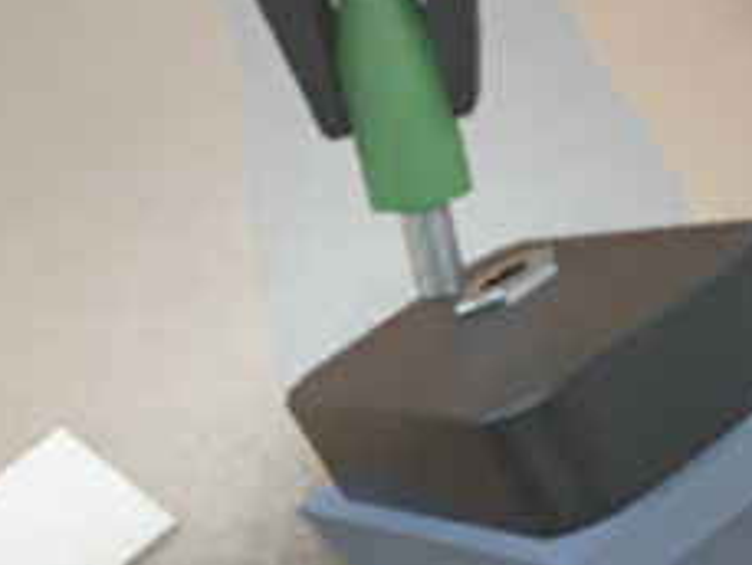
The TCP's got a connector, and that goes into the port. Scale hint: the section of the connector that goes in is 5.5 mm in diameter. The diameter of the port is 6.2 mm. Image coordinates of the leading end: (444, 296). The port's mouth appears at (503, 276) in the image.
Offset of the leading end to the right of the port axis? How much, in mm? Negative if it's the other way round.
-6.5

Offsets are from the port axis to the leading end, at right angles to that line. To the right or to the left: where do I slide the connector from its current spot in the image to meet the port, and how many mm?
To the right, 6.5 mm

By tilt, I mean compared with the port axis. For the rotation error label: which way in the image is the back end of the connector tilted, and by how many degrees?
Right, 17°

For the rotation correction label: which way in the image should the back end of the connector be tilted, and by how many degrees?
Left, 17°
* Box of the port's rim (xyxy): [477, 261, 528, 291]
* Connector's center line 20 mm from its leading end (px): (402, 114)
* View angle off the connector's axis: 75°
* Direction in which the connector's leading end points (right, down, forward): [0.18, 0.91, 0.36]

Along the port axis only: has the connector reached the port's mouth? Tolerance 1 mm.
Yes
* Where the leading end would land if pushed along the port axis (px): (448, 304)
